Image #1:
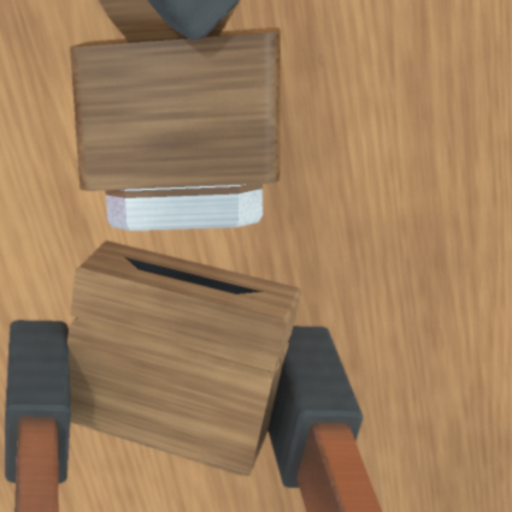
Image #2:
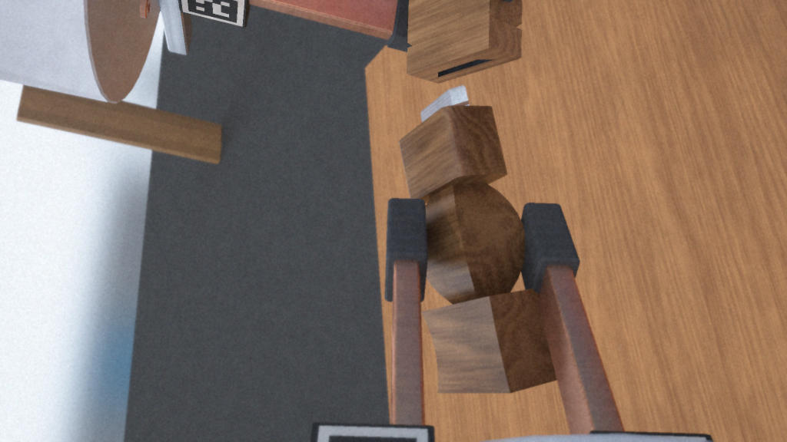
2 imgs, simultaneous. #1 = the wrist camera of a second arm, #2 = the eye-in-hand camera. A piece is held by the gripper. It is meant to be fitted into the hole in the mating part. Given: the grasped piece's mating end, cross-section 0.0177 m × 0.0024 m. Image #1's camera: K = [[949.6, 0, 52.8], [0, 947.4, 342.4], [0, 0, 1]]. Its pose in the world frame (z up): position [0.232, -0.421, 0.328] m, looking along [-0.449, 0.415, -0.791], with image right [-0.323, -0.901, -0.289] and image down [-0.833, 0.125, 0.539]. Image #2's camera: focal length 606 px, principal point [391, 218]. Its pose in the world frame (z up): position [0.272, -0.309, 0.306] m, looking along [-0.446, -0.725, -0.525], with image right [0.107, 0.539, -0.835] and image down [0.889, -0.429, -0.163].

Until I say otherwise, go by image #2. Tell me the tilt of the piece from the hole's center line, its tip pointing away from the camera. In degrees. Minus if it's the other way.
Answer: 5
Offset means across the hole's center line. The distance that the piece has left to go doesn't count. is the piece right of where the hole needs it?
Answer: no
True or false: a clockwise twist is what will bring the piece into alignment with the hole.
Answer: True
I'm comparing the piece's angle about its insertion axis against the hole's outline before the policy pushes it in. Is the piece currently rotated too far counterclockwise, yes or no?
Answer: Yes.
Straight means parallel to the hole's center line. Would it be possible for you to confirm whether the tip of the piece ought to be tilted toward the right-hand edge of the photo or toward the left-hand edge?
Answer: It ought to be tilted toward the right-hand edge.
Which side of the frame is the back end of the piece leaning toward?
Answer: Right
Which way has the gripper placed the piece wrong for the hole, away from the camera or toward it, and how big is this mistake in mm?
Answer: Toward the camera, 5.2 mm.
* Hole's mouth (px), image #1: [189, 277]
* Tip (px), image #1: [183, 226]
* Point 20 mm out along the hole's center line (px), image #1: [216, 122]
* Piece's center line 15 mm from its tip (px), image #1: [178, 92]
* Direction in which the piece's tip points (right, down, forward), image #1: [0.08, 0.94, 0.33]
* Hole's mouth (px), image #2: [461, 67]
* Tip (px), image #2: [438, 101]
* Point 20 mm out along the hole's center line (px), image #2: [458, 151]
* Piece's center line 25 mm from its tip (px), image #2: [461, 208]
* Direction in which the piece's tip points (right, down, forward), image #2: [-0.19, -0.97, 0.18]
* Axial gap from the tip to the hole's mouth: 0.95 cm
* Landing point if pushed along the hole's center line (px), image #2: [439, 59]
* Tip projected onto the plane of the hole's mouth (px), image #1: [171, 299]
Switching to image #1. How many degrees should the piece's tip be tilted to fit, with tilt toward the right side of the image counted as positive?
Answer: -11°
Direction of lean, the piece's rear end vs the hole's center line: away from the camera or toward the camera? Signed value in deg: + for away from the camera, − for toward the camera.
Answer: 9
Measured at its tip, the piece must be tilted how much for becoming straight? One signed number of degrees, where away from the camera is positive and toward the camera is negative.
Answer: +9°
